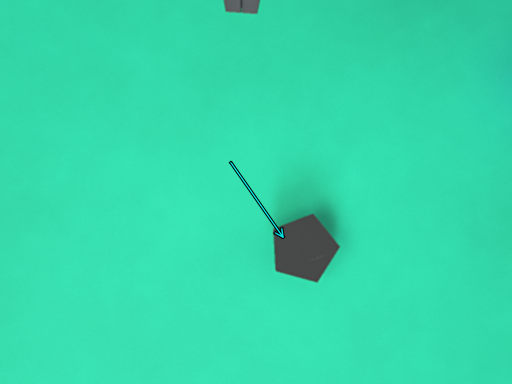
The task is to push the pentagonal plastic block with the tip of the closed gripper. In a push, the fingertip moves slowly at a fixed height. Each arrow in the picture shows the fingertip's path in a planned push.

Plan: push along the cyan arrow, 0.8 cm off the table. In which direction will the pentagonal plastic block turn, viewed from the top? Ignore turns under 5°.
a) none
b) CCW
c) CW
b
